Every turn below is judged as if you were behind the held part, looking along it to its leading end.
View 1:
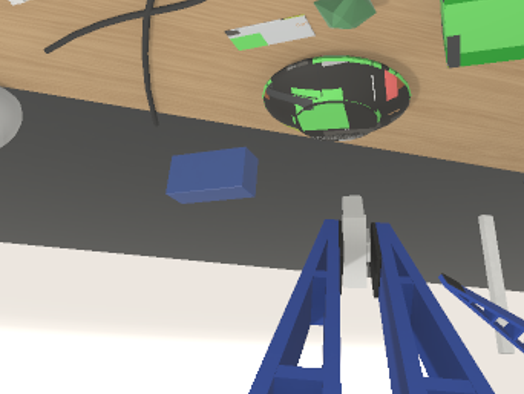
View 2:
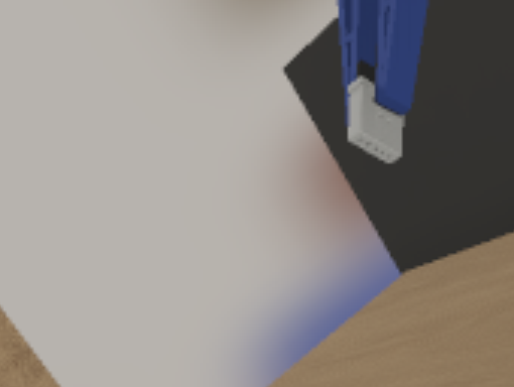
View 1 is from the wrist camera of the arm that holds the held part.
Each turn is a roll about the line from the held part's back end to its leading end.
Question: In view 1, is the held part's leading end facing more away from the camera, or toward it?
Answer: away
